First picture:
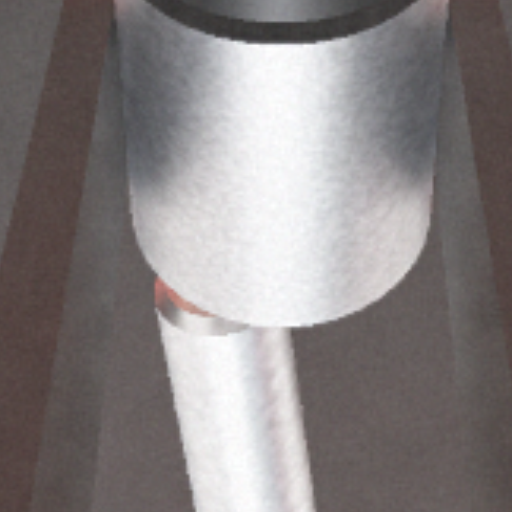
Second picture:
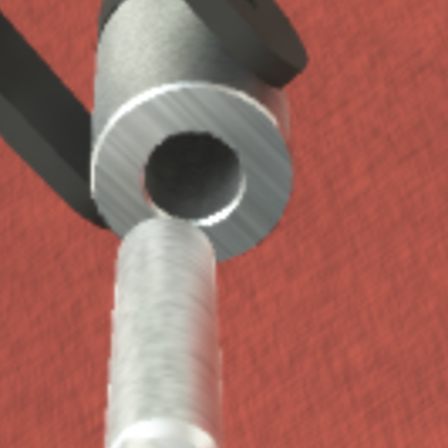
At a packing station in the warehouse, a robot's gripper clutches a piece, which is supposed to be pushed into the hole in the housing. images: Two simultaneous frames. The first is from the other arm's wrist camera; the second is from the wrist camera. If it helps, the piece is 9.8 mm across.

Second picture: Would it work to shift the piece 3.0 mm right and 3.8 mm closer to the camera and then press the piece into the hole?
No. Swing the piece's rear end 9 degrees farther from the camera, pivoting on its leading end. Then make that move, and push it straight in.
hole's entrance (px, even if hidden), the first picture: (281, 204)
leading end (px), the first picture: (217, 277)
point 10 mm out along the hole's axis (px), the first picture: (281, 288)
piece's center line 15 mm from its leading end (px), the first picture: (239, 407)
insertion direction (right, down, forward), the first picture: [0.00, -0.76, -0.65]
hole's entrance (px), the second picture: (193, 178)
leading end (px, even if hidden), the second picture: (166, 259)
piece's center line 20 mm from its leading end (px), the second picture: (165, 337)
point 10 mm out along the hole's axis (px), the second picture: (195, 225)
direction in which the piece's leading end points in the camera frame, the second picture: [-0.01, -0.45, 0.89]
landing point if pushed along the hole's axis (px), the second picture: (165, 212)
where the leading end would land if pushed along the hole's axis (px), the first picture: (214, 194)
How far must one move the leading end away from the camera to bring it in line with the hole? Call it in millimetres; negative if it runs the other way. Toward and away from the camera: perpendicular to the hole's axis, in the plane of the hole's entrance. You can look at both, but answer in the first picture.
-1.0
